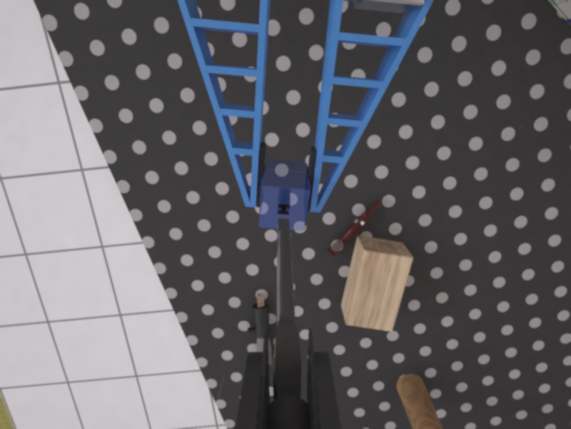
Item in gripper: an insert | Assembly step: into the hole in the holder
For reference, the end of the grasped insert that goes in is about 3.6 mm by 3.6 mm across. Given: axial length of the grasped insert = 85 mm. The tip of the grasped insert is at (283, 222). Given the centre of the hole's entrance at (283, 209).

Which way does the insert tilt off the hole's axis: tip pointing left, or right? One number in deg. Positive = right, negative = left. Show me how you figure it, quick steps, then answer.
Tip at (283, 222)
50 mm back along its center line: (285, 339)
If it were straight, that would be at (278, 338)
The difference has a component of 7.2 px right
At about 4.43 px/mm, that's 7.2 / 4.43 = 1.6 mm
Its tail end leans asin(1.6 / 50) = 2° that way, so its tip points left
So: -2

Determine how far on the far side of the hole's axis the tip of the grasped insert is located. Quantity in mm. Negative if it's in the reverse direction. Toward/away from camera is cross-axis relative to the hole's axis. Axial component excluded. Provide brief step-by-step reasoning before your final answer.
Tip at (283, 222), hole at (283, 209)
Gap along the axis ≈ 4.2 mm
Pushed straight in, it lands at (283, 216)
Its miss has a component of 6.8 px farther from the camera
Scale that way ≈ 2.54 px/mm
Offset = 6.8 / 2.54 = 2.7 mm
So: 2.7

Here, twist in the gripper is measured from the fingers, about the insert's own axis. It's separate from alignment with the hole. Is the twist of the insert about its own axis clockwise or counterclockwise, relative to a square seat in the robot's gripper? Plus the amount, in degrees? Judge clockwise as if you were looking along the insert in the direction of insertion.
clockwise, 6°

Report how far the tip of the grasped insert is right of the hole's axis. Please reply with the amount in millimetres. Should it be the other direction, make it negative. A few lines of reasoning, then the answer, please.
Tip at (283, 222), hole at (283, 209)
Gap along the axis ≈ 4.2 mm
Pushed straight in, it lands at (283, 216)
Its miss has a component of 0.1 px left
Scale that way ≈ 2.94 px/mm
Offset = 0.1 / 2.94 = 0.0 mm
So: 0.0

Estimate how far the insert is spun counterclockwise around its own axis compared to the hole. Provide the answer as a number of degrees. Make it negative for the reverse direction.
-1
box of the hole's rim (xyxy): [277, 203, 289, 214]
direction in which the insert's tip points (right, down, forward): [-0.02, -0.50, 0.87]
